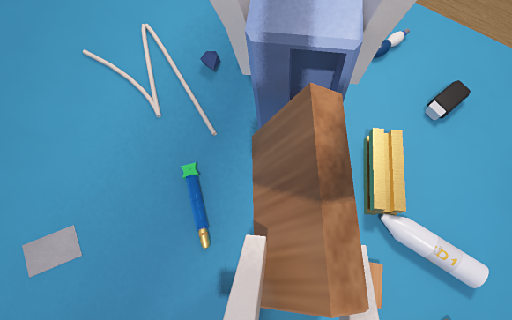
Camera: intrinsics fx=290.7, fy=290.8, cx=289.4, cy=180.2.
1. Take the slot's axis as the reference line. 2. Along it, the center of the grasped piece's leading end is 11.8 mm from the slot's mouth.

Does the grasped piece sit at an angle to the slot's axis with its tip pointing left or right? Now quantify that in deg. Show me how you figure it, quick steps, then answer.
Tip at (291, 115)
50 mm back along its center line: (301, 263)
If it were straight, that would be at (277, 262)
The difference has a component of 23.7 px right
At about 3.42 px/mm, that's 23.7 / 3.42 = 6.9 mm
Its tail end leans asin(6.9 / 50) = 8° that way, so its tip points left
=> left, 8°
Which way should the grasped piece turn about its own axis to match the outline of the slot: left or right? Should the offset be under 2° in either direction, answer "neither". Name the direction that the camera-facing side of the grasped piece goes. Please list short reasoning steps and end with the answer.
Across its tip, its midline runs from (278, 111) to (304, 119)
Matched to the slot, that would run from (276, 116) to (306, 115)
So it's rolled about 31° right
=> left
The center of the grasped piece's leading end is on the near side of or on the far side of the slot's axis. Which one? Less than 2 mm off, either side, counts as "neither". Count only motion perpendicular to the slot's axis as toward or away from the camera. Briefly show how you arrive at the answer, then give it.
Tip at (291, 115), slot at (311, 96)
Gap along the axis ≈ 11.8 mm
Pushed straight in, it lands at (294, 88)
Its miss has a component of 6.5 px to the near side
Scale that way ≈ 1.76 px/mm
Offset = 6.5 / 1.76 = 3.7 mm
=> near side
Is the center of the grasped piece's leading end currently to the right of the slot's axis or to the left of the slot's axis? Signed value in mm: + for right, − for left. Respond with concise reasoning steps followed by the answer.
Tip at (291, 115), slot at (311, 96)
Gap along the axis ≈ 11.8 mm
Pushed straight in, it lands at (294, 88)
Its miss has a component of 18.1 px left
Scale that way ≈ 2.7 px/mm
Offset = 18.1 / 2.7 = 6.7 mm
=> -6.7
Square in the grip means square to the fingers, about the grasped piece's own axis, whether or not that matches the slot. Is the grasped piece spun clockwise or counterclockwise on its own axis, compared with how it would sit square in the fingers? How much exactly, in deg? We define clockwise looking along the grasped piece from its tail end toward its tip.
clockwise, 32°
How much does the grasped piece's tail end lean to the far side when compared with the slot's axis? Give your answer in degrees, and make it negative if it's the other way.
4
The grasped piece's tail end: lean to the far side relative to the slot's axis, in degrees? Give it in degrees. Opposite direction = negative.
4
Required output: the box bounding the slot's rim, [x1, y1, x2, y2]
[287, 48, 346, 128]
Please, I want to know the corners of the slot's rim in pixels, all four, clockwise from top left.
(290, 48), (346, 53), (326, 128), (287, 125)
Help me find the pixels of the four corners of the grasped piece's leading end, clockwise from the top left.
(254, 133), (310, 82), (338, 92), (278, 139)
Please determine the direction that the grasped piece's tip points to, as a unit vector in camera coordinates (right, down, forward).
[-0.06, -0.95, 0.30]
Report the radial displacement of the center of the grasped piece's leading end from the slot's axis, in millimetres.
7.7 mm
